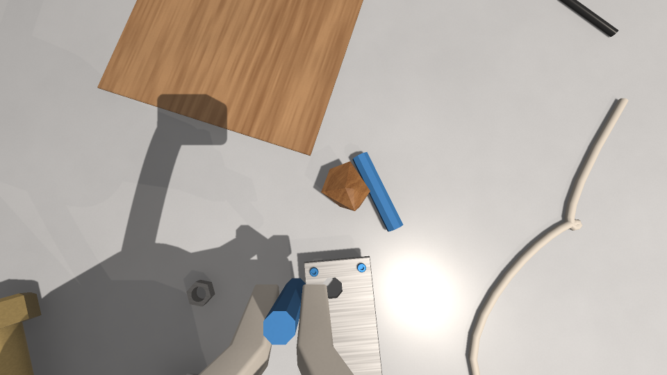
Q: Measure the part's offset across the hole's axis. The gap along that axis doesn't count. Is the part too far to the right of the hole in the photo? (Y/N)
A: N
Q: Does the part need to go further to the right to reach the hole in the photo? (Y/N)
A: Y
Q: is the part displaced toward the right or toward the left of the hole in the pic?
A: toward the left
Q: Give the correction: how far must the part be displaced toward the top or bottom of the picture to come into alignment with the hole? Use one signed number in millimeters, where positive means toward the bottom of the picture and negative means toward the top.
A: +5.2 mm
